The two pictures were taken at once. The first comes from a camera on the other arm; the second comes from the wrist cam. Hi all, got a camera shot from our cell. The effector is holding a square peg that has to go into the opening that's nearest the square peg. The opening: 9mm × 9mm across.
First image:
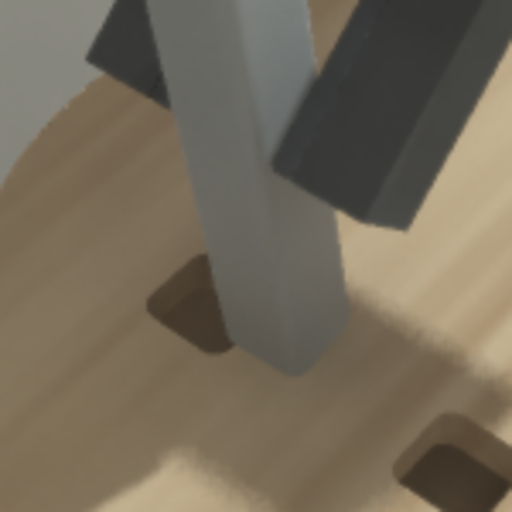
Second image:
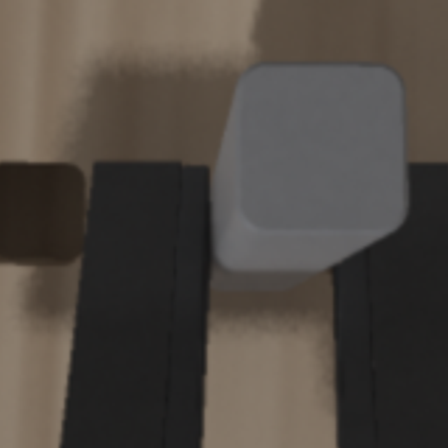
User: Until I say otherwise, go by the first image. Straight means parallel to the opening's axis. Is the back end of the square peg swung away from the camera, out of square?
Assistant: No
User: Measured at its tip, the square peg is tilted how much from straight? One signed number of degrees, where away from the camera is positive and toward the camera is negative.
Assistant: +6°
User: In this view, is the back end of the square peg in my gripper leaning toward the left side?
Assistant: Yes
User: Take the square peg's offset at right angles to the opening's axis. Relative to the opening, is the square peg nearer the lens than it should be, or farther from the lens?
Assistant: Nearer
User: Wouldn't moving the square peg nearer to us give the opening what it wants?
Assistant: No
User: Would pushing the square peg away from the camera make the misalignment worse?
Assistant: No
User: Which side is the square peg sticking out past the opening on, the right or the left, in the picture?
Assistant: right
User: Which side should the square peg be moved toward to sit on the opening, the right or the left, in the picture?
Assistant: left
